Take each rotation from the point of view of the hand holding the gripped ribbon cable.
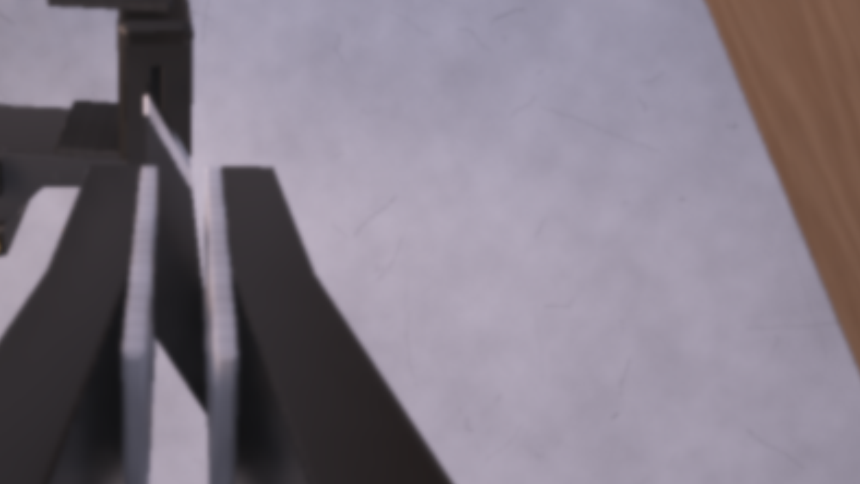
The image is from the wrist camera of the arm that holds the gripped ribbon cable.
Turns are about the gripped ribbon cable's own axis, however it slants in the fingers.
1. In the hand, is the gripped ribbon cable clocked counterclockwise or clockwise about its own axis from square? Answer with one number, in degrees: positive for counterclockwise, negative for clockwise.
+26
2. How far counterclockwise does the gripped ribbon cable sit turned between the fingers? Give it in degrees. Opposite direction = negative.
+26
